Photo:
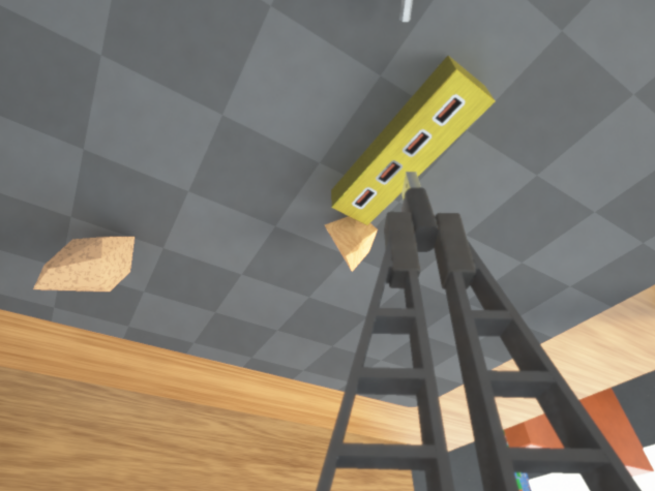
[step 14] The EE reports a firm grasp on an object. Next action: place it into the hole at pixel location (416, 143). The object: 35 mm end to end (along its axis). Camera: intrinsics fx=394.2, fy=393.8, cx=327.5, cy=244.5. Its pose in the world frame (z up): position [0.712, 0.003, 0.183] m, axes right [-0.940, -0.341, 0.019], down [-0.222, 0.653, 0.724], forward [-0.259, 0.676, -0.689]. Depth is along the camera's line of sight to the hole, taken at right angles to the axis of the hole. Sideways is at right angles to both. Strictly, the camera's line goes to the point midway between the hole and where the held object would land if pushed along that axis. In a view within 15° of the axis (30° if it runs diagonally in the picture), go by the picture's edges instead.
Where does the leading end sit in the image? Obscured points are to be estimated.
(408, 182)

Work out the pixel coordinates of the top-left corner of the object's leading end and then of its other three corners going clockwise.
(405, 171), (416, 171), (411, 193), (401, 193)

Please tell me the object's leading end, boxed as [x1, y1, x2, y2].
[401, 171, 416, 193]

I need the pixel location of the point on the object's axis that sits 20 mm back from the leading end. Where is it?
(417, 213)

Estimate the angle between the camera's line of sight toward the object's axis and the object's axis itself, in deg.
38

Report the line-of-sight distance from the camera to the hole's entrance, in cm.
20.3 cm

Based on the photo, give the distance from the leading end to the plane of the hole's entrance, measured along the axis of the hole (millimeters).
31.3

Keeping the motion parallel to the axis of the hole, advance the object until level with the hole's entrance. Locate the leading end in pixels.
(398, 143)

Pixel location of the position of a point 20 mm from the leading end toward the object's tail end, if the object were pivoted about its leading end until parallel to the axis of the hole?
(416, 213)

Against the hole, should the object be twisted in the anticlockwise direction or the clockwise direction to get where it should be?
clockwise

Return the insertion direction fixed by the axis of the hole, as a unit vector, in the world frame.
[0.00, 0.00, -1.00]

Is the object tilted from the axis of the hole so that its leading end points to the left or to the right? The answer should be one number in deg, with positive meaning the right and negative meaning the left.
-1

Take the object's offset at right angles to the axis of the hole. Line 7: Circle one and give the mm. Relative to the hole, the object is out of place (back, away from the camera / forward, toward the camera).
Forward, toward the camera, 3.7 mm

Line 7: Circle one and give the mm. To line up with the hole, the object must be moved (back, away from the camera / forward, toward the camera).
Back, away from the camera, 3.7 mm

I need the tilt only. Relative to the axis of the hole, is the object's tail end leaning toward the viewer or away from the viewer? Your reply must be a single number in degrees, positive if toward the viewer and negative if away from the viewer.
1

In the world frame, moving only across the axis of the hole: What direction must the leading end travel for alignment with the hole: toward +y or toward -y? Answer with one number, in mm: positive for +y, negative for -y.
-2.8

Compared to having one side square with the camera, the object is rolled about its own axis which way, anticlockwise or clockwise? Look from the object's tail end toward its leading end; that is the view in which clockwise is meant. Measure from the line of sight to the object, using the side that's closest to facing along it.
clockwise

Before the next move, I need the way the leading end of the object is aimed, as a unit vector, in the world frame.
[0.00, 0.02, -1.00]

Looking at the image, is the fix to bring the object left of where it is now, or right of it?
The fix is to bring it right.

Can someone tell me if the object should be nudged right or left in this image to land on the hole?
It should be nudged right.

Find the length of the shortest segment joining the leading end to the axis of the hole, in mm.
9.1
